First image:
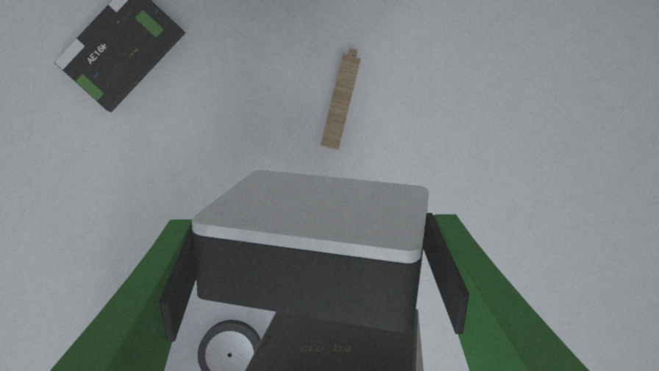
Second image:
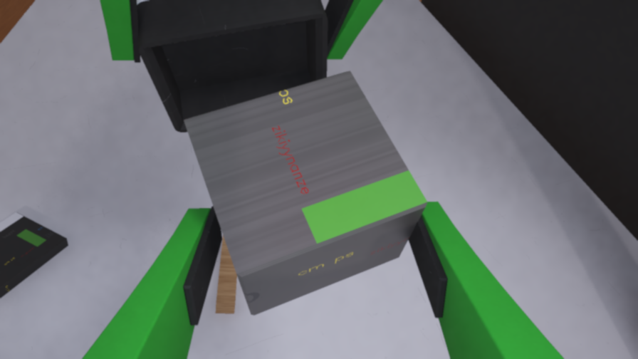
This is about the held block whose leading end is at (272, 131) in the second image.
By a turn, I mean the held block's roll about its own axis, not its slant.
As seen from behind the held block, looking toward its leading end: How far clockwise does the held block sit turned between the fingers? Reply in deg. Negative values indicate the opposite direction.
2
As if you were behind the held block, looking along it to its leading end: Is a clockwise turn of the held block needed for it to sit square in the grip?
No
